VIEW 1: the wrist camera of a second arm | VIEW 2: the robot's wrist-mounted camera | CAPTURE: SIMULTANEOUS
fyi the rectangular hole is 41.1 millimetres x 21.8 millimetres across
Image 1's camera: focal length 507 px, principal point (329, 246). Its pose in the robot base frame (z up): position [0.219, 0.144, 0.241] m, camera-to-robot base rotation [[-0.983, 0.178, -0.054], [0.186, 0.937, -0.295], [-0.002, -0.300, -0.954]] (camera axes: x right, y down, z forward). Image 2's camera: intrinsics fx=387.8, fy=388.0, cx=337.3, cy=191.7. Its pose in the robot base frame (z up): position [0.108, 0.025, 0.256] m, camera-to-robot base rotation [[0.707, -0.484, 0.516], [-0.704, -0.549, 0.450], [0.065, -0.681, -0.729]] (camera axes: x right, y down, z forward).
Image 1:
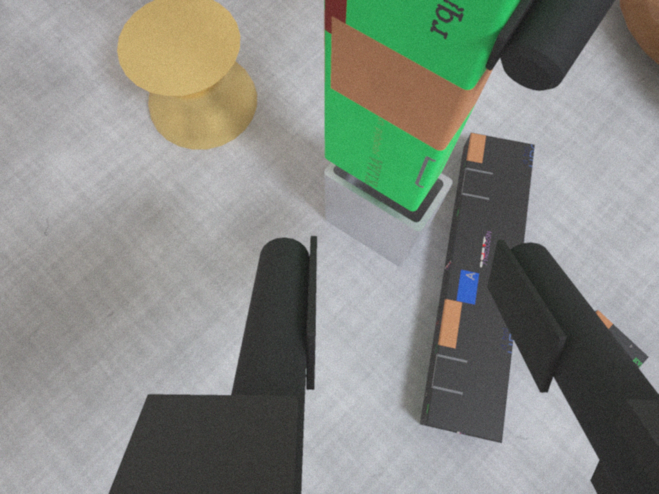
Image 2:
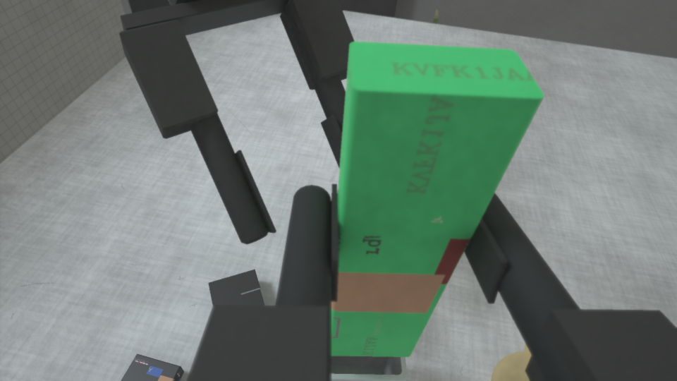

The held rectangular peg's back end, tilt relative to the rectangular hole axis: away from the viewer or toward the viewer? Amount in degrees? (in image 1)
0°

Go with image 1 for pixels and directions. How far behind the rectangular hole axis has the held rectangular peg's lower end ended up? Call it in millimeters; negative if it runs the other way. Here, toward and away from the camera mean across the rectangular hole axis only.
-2.1

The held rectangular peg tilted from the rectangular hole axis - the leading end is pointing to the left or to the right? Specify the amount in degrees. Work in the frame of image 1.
left, 1°

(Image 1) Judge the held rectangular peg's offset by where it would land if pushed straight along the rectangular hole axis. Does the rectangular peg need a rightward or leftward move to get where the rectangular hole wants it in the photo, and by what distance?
Rightward, 3.2 mm

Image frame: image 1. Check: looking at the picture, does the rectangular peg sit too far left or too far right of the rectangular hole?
Too far left

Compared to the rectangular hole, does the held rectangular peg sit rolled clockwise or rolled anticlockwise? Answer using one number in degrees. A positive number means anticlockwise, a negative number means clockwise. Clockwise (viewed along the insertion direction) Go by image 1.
0

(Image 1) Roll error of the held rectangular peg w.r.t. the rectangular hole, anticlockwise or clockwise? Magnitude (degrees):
0°
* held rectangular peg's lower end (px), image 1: (382, 163)
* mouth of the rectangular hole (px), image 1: (388, 177)
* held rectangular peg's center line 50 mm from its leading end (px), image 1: (401, 82)
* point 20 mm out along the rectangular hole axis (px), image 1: (394, 153)
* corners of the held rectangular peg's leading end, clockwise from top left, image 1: (353, 116), (443, 169), (414, 213), (322, 157)
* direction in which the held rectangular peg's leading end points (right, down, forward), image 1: [-0.01, 0.30, 0.96]
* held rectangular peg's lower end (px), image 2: (368, 334)
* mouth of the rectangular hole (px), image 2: (360, 352)
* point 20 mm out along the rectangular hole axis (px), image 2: (365, 336)
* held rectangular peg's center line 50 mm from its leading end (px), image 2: (382, 283)
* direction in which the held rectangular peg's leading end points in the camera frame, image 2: [-0.05, 0.68, 0.73]
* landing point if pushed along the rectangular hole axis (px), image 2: (364, 346)
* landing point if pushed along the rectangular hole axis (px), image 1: (379, 179)

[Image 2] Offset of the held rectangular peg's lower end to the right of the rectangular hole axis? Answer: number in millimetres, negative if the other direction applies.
1.2

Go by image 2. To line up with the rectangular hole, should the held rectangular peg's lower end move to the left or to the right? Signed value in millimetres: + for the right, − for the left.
-1.2
